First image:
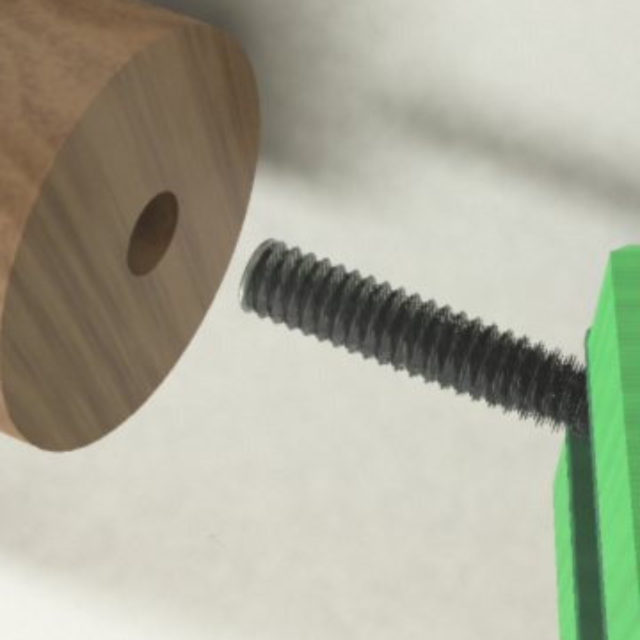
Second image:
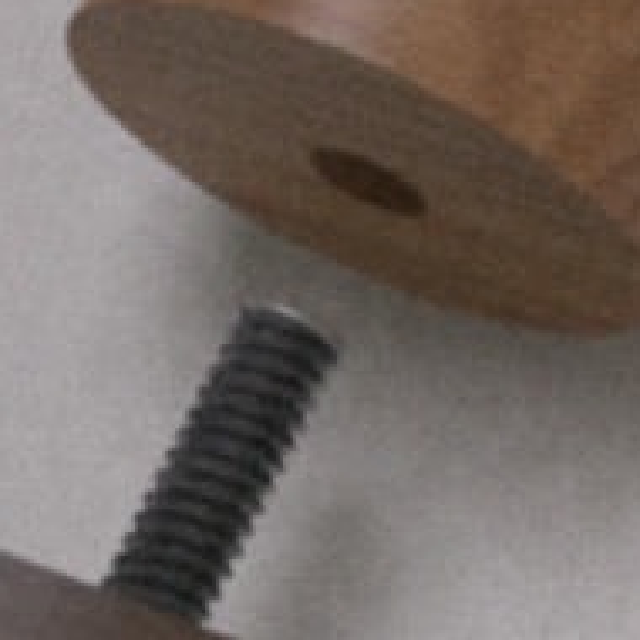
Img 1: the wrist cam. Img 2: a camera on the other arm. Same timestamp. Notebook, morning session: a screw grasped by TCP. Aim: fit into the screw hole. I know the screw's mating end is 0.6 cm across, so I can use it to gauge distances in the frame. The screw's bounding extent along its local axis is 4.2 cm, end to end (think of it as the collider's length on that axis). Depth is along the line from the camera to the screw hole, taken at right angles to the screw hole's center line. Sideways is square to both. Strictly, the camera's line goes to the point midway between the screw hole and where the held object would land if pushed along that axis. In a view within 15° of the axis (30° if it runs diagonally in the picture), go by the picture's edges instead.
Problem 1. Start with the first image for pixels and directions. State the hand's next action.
It's lined up and straight, so push it straight in.

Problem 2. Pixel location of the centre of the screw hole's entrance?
(153, 233)

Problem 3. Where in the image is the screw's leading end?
(256, 273)

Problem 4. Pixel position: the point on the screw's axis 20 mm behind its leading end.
(506, 370)

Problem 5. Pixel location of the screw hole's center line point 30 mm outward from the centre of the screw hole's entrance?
(523, 376)

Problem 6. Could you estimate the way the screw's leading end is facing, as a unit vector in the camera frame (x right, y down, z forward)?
[-0.93, -0.34, 0.16]

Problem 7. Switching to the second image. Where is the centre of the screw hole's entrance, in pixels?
(368, 182)

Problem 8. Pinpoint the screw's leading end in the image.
(295, 325)

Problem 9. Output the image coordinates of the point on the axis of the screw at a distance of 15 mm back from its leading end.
(164, 581)

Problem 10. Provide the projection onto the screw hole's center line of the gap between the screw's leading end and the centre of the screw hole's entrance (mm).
9 mm

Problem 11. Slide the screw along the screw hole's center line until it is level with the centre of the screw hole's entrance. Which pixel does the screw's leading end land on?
(367, 181)

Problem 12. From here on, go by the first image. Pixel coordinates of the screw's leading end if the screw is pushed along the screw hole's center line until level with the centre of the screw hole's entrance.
(154, 234)
